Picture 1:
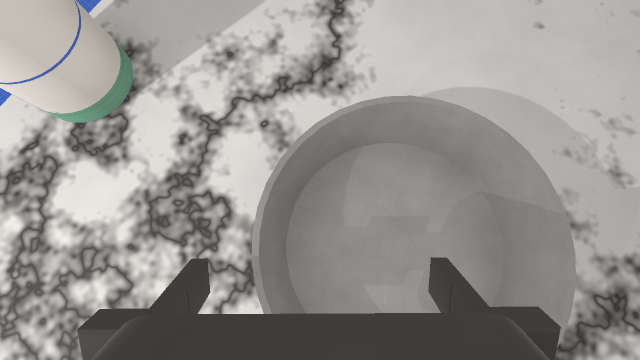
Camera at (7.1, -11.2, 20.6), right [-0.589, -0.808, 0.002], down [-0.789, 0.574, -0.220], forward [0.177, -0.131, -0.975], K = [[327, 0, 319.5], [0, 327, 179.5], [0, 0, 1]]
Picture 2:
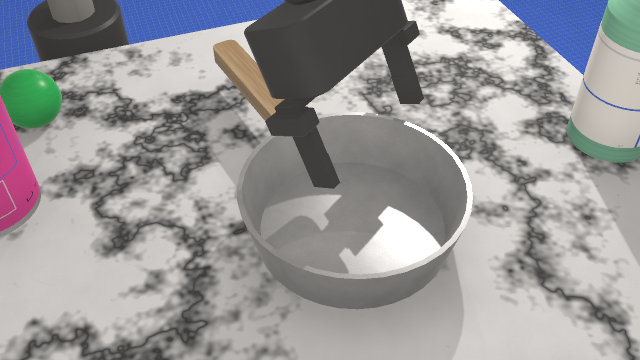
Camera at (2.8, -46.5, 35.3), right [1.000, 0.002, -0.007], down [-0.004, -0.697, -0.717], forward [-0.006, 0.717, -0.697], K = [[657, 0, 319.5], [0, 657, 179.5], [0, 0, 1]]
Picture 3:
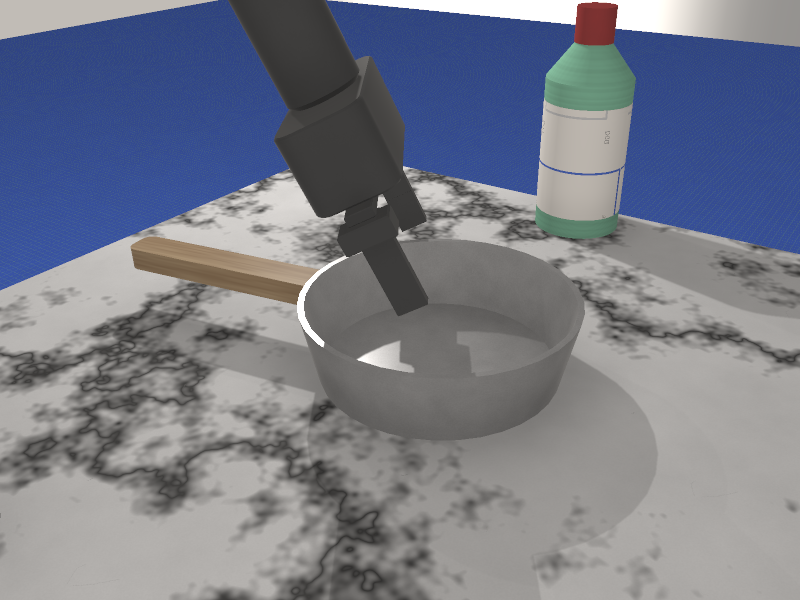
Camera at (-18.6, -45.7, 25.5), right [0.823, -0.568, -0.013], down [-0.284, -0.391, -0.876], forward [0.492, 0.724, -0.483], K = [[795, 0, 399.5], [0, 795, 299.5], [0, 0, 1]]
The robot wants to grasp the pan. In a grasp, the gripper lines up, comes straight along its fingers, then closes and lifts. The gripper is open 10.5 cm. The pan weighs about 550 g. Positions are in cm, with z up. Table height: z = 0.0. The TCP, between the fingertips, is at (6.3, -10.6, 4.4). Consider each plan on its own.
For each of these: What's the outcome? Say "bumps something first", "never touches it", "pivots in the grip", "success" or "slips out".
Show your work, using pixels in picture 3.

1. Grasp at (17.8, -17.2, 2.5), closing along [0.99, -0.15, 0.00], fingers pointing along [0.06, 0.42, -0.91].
Open fingertips: (556, 296) and (689, 260)
Their height above the table: 2.5 cm
Way in: a finger hits the pan at (572, 283).
Answer: bumps something first

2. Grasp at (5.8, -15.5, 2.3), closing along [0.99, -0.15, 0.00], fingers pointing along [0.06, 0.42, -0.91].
Open fingertips: (372, 349) and (534, 305)
Their height above the table: 2.3 cm
Way in: a finger hits the pan at (562, 294).
Answer: bumps something first
